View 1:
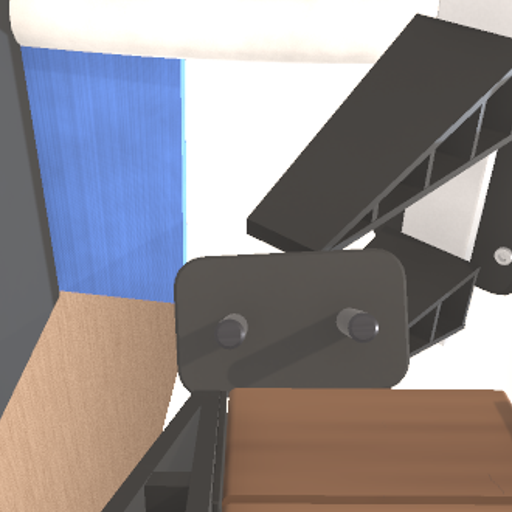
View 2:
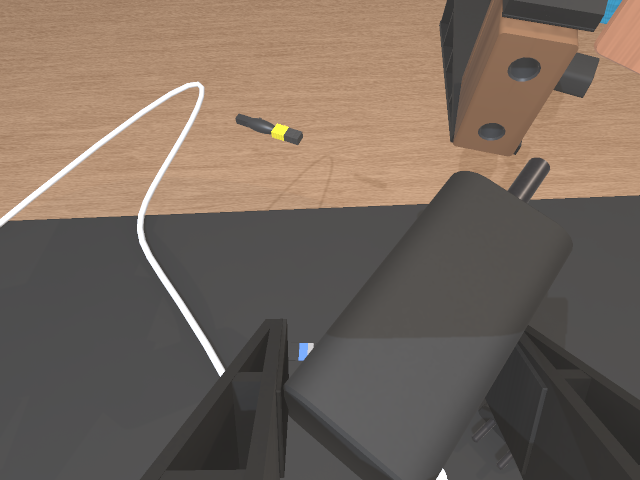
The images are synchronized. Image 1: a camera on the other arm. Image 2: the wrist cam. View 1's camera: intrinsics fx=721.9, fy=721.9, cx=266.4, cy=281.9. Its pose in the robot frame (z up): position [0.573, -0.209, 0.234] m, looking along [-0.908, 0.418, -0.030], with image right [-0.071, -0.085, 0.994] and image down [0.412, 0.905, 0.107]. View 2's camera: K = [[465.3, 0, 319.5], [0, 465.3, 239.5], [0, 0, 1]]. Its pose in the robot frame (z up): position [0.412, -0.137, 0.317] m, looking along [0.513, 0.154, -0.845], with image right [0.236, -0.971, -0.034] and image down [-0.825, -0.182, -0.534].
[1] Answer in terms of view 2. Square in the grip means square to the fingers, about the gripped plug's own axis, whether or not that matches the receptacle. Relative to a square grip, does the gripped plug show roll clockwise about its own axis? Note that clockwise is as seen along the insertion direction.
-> Yes
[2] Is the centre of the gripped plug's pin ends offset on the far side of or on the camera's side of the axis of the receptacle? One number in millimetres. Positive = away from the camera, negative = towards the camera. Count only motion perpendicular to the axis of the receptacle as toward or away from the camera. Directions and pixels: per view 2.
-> 10
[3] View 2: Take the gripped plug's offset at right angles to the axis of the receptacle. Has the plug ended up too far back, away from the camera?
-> Yes
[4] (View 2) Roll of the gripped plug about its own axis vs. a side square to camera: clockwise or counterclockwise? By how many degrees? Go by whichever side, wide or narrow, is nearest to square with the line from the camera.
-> 4 degrees clockwise
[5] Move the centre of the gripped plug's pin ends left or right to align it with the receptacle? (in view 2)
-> Left
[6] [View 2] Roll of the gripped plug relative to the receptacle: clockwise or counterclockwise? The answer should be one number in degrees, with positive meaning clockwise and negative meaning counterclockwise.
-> 4
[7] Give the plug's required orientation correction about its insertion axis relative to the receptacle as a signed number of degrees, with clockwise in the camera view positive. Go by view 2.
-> -4°
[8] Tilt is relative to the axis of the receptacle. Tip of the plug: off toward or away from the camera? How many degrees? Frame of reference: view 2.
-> Away, 9°
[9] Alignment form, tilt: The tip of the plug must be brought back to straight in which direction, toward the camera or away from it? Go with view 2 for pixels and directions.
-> The tip must be brought back 9° toward the camera.
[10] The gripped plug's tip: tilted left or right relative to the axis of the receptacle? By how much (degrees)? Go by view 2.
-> 23 degrees right
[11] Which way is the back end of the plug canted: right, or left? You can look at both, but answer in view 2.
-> It's canted left.
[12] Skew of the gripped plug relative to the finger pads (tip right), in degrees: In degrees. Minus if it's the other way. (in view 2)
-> 39
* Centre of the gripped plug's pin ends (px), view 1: [296, 331]
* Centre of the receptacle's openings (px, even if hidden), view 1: [364, 438]
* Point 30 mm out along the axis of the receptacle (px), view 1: [339, 325]
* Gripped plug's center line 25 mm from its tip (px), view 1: [290, 321]
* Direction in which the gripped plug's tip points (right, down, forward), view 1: [0.00, 0.00, -1.00]
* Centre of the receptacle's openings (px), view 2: [506, 103]
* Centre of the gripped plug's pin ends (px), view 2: [518, 189]
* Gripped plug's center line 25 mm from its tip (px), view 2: [460, 272]
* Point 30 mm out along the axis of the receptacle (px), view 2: [497, 219]
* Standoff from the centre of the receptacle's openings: 16 mm
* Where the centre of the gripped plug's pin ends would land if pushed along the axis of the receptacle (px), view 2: [521, 132]
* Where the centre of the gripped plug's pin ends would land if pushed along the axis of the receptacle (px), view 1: [303, 395]
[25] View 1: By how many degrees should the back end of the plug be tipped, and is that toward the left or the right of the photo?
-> 4°, toward the right.
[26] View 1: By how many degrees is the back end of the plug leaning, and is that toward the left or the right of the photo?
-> 4°, toward the left.
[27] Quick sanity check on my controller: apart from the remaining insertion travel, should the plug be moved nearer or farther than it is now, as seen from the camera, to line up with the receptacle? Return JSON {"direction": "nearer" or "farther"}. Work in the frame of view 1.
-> {"direction": "farther"}
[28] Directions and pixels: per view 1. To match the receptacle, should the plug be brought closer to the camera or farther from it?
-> Farther
